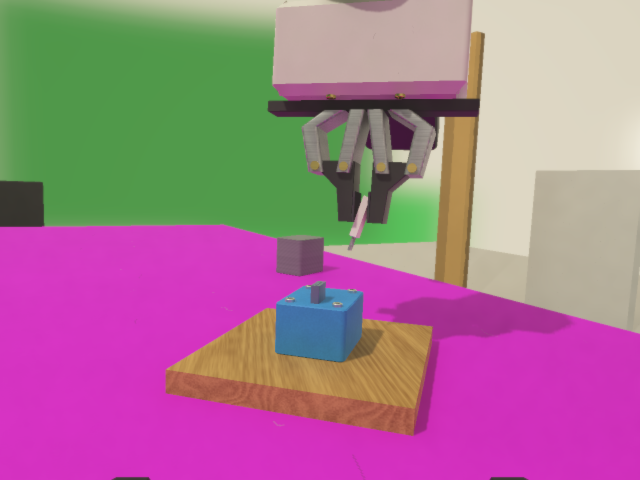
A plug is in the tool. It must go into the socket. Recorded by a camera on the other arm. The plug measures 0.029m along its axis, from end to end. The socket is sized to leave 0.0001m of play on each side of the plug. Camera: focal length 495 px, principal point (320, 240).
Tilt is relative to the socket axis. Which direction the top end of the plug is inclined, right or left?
It is inclined to the right.
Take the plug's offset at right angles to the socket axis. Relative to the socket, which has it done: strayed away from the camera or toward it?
away
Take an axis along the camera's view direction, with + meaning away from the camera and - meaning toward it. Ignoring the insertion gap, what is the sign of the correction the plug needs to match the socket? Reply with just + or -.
-
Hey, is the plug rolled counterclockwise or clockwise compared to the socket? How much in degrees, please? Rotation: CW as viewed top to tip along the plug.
Unclear from this view: probably between 24° clockwise and 6° counterclockwise. I'd look again from closer, or from another side.
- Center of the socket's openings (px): (318, 283)
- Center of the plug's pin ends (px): (349, 250)
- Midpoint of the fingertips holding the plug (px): (362, 222)
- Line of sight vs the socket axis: 78°
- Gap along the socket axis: 12.4 mm
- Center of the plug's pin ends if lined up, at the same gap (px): (319, 257)
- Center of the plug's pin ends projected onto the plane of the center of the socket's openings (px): (348, 273)
